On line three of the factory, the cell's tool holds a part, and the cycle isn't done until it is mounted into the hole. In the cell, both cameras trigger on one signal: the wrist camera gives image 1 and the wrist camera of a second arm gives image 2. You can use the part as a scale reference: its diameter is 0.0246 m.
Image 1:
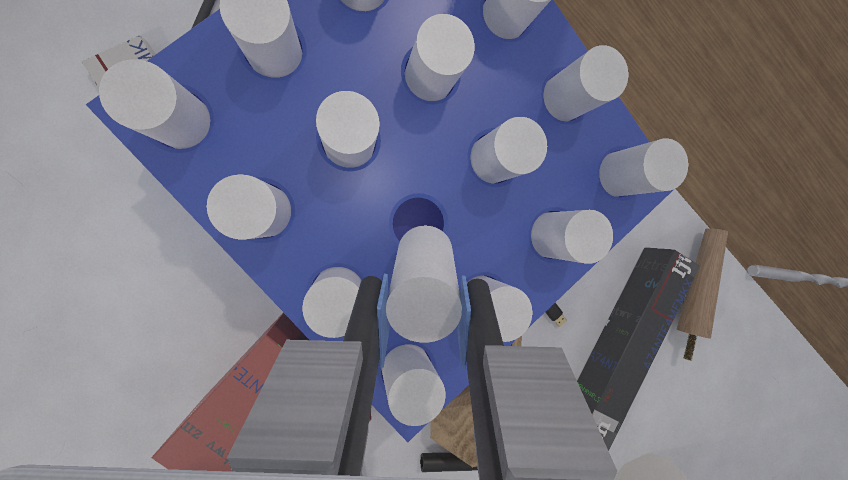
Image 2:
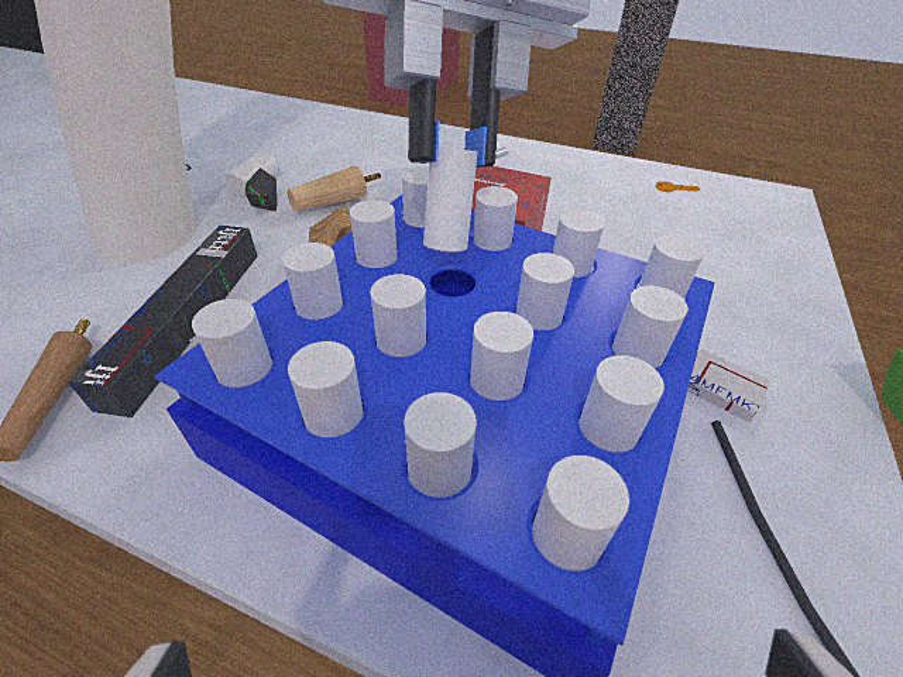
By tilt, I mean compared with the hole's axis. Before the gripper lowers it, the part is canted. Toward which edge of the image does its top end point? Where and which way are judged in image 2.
Right
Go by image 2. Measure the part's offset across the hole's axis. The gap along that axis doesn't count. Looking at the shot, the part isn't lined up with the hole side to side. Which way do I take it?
Right
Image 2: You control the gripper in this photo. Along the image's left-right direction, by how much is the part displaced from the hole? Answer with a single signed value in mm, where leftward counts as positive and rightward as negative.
+4.6 mm
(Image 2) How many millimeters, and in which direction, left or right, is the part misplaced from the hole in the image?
4.6 mm, left
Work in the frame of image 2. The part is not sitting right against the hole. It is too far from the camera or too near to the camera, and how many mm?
Too far from the camera, by 11.4 mm.
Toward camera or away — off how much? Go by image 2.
11.4 mm away from the camera.
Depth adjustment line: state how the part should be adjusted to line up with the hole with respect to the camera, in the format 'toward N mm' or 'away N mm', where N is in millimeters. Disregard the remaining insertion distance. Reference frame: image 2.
toward 11.4 mm
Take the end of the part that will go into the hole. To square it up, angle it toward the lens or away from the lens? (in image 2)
Away from the lens
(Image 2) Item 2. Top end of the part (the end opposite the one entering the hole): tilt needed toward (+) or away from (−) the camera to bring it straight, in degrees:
22°
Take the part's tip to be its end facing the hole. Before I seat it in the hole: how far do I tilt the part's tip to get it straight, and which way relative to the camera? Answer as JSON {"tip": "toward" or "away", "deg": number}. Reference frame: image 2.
{"tip": "away", "deg": 22}
